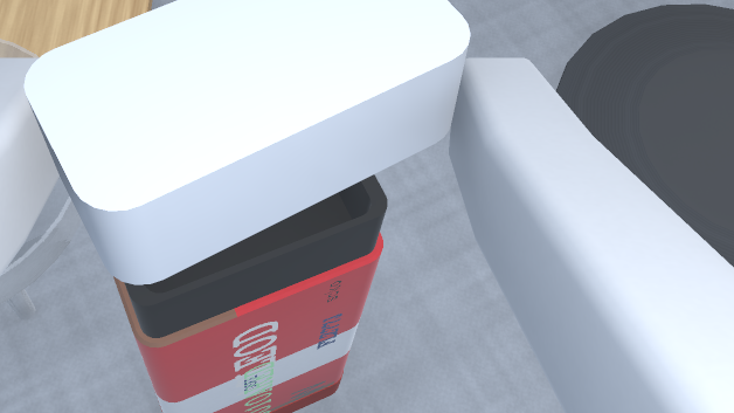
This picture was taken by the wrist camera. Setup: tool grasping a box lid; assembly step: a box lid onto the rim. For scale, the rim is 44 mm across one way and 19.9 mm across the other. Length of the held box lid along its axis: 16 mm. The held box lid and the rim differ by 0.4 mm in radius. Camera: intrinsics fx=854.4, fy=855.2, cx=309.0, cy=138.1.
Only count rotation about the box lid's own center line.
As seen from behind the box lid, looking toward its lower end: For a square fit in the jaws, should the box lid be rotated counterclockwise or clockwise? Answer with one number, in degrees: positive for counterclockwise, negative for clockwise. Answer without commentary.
-30

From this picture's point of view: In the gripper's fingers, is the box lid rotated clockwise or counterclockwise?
Counterclockwise

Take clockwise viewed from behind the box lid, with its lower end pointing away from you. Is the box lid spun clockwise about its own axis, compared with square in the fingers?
No
